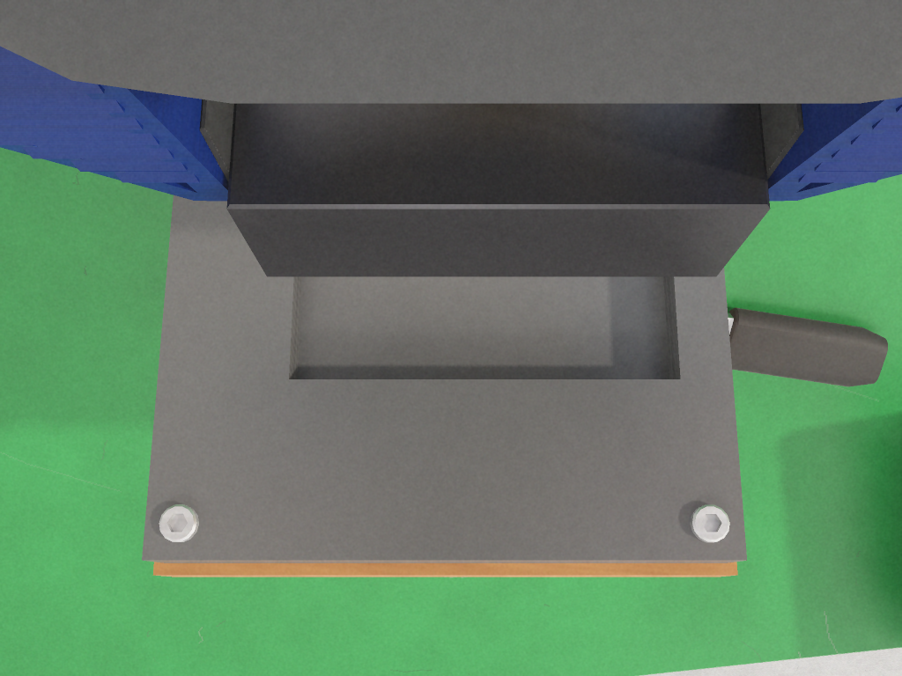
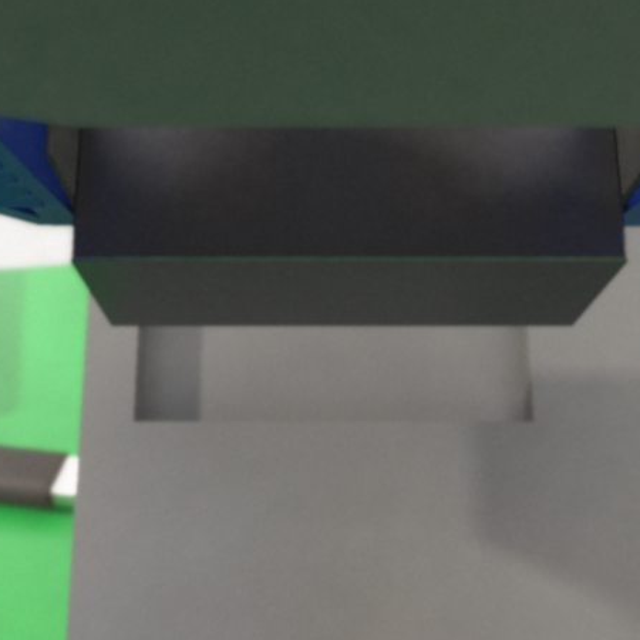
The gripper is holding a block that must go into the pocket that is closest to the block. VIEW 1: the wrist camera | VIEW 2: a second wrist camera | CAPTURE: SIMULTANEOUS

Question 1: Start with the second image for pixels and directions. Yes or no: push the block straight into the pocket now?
Yes. It's lined up and straight, so push it straight in.
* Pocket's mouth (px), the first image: (484, 281)
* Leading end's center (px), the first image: (490, 182)
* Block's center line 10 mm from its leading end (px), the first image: (493, 145)
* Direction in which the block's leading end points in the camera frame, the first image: [0.00, 0.27, 0.96]
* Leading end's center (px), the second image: (340, 228)
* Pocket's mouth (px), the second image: (332, 320)
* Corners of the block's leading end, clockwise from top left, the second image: (123, 135), (557, 135), (571, 327), (112, 327)
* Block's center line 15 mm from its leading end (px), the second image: (345, 172)
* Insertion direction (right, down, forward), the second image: [0.00, 0.27, 0.96]
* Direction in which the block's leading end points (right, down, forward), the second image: [0.00, 0.27, 0.96]
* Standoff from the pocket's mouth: 0.0377 m
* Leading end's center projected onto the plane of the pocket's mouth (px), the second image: (333, 323)
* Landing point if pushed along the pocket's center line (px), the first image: (483, 279)
